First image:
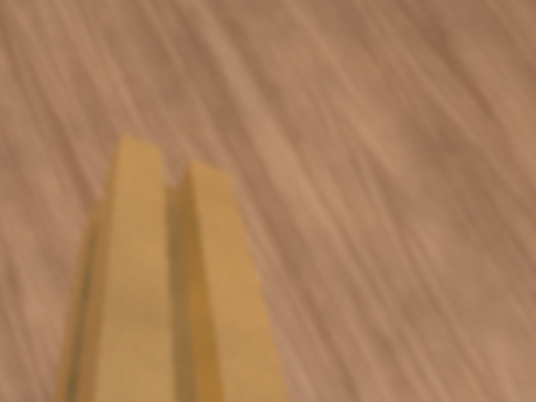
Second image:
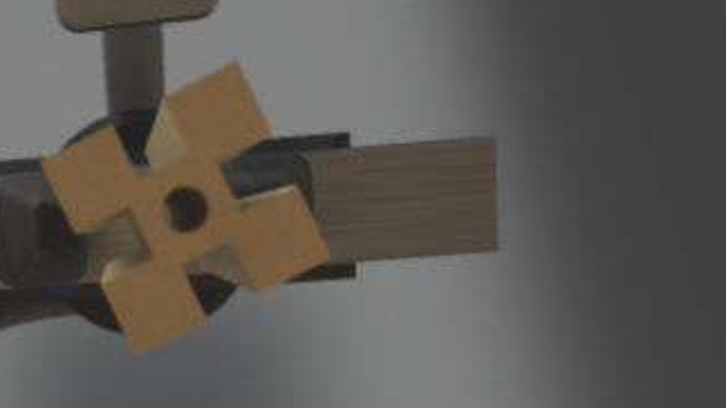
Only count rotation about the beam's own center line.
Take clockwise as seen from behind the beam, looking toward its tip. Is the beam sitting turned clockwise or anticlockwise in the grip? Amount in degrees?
Clockwise, 22°
